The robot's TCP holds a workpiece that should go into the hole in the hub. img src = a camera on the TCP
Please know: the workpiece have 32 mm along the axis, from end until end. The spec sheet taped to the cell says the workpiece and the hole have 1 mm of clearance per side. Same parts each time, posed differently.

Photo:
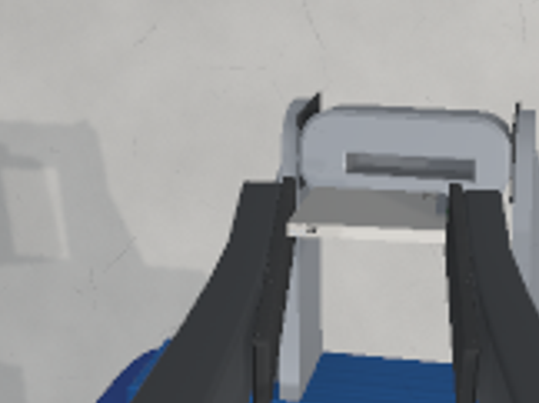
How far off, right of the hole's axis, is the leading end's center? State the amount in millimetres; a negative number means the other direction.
-2
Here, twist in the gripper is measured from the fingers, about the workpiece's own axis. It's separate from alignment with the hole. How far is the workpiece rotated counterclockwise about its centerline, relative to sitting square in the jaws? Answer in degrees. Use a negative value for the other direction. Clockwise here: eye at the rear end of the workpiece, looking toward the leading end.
0
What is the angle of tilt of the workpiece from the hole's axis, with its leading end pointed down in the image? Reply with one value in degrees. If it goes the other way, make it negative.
-1
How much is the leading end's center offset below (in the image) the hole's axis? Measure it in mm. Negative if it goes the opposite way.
2
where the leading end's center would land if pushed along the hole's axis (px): (397, 178)

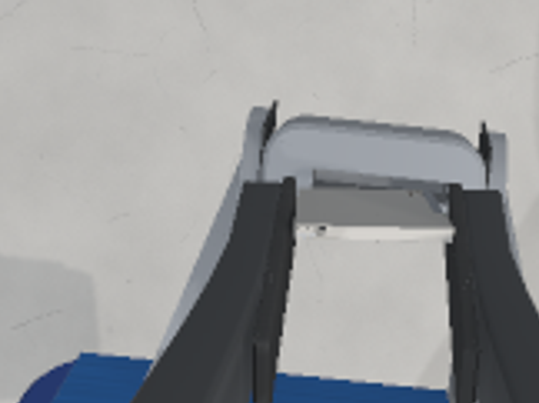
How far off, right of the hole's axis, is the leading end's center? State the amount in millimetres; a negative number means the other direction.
-3
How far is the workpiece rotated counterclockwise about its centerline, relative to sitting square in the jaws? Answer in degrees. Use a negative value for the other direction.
0
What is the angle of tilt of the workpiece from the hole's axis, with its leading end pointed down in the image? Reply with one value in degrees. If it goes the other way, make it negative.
-1
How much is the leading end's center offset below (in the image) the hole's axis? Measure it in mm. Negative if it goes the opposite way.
0
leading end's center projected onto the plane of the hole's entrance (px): (365, 184)

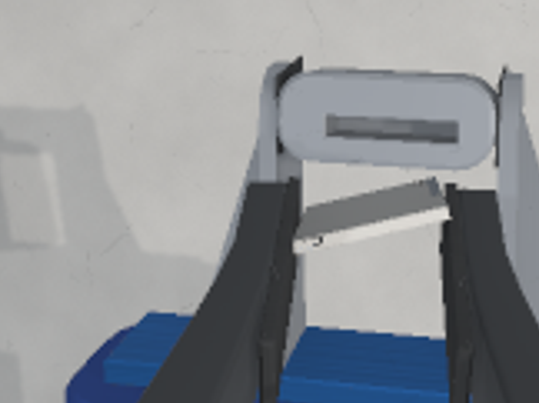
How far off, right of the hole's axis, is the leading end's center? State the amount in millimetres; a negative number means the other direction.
-1
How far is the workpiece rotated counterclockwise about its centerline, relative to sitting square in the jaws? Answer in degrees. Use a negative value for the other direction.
15
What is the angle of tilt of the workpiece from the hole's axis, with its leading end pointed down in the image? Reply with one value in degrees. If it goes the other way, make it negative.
1
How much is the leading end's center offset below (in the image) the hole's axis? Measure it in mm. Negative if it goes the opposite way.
11
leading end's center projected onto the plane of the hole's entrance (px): (385, 185)
